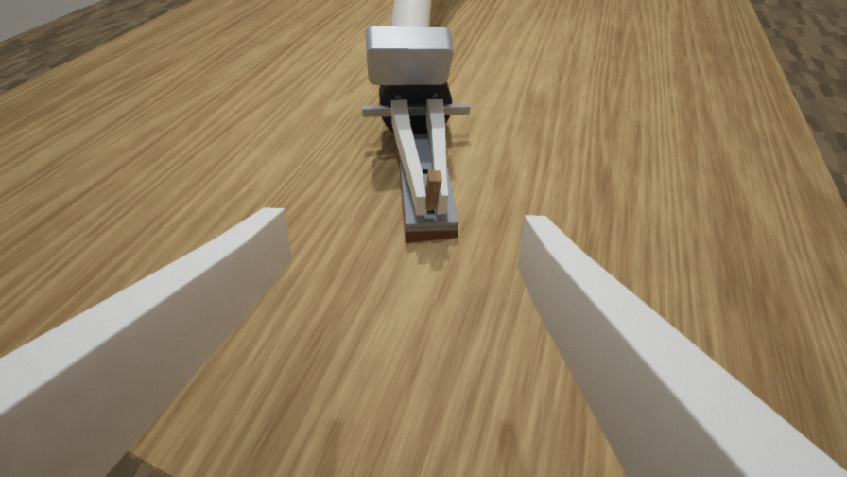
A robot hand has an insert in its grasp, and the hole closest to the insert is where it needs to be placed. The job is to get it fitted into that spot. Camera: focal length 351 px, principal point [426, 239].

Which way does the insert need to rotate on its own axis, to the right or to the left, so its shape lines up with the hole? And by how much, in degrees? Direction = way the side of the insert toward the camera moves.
Hard to tell from this view: probably between 31° left and 14° right. I'd look again from closer, or from another side.

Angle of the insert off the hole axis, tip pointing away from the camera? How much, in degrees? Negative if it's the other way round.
+1

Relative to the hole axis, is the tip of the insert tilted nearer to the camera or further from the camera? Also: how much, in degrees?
1° further

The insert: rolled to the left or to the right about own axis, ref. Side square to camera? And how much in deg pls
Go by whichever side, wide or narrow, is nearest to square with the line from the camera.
Can't tell exactly from this view: somewhere between 2° left and 43° right. I'd look again from closer, or from another side.

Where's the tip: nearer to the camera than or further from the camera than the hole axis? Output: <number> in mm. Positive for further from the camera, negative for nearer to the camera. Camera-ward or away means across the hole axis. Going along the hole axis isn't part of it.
-5.0

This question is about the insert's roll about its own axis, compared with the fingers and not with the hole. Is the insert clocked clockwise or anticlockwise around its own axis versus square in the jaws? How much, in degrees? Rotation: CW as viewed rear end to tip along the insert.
Unclear from this view: probably between 39° clockwise and 6° anticlockwise. I'd look again from closer, or from another side.

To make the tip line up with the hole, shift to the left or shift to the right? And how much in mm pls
1.8 mm right

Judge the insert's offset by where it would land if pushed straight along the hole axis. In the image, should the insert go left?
No

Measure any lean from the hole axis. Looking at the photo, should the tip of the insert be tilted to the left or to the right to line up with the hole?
To the right.

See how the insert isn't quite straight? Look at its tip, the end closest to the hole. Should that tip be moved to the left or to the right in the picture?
Right
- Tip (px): [428, 208]
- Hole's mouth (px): [430, 211]
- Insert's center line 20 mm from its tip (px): [432, 189]
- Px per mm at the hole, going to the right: 1.3
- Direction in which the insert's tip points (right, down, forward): [-0.13, 0.60, 0.79]
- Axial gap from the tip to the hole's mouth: 8.3 mm
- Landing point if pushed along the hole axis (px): [427, 216]
